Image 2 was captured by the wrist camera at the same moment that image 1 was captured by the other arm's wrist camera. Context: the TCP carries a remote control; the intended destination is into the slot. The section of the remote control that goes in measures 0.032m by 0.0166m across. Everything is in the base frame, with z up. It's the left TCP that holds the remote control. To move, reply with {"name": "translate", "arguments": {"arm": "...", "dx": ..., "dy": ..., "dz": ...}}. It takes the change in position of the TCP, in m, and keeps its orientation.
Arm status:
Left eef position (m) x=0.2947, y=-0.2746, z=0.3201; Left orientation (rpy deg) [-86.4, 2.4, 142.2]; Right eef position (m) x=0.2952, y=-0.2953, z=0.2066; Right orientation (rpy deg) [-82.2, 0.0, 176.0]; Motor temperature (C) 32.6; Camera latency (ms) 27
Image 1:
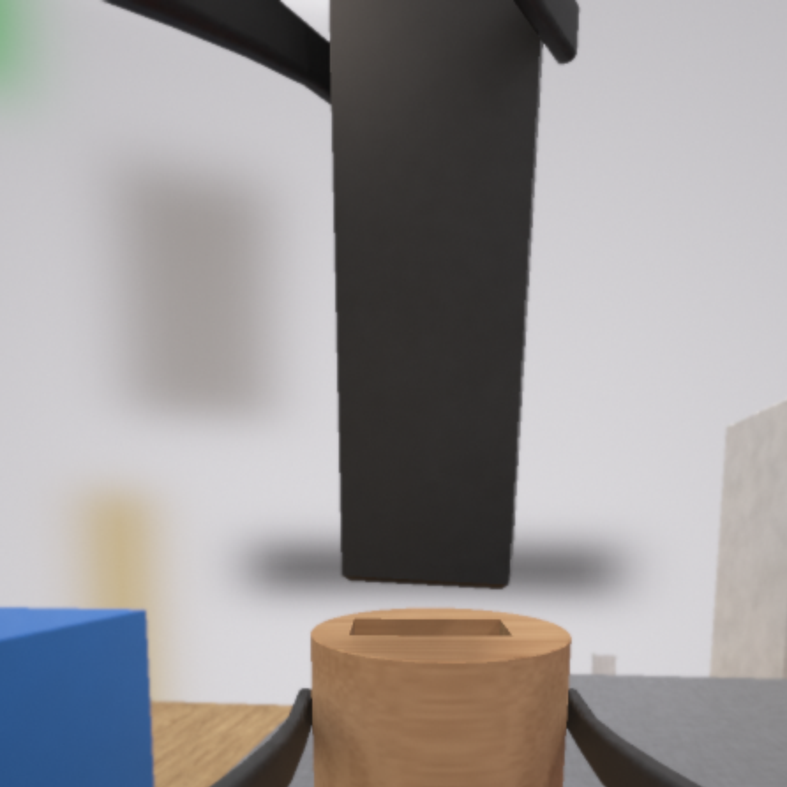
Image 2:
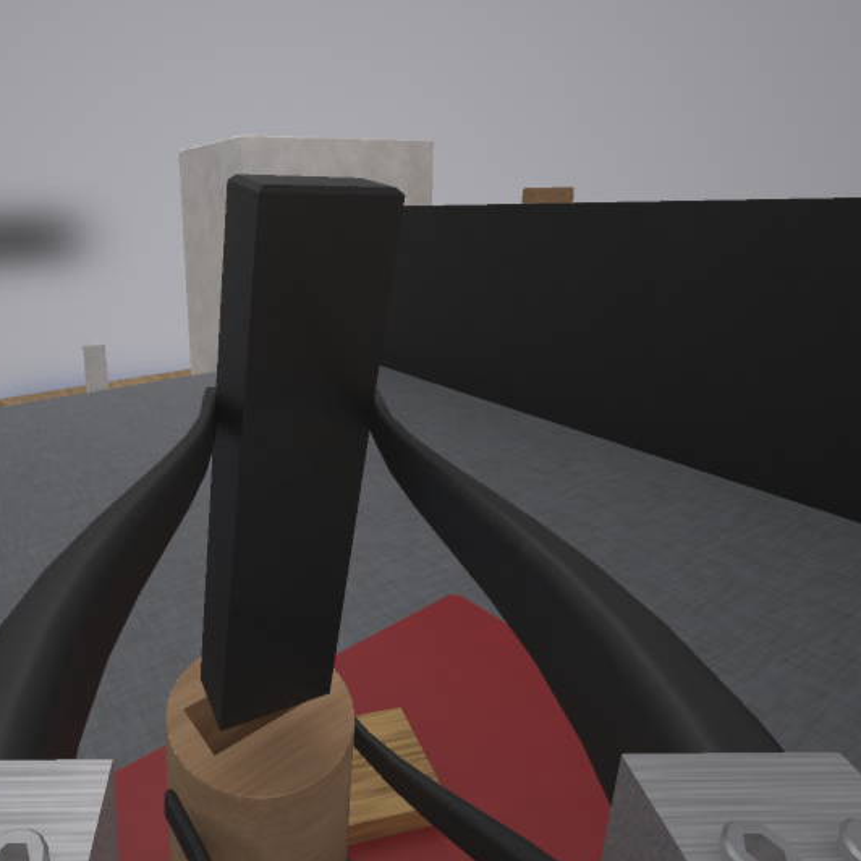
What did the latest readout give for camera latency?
27 ms
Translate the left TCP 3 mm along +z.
{"name": "translate", "arguments": {"arm": "left", "dx": 0.0000, "dy": 0.0000, "dz": 0.0030}}
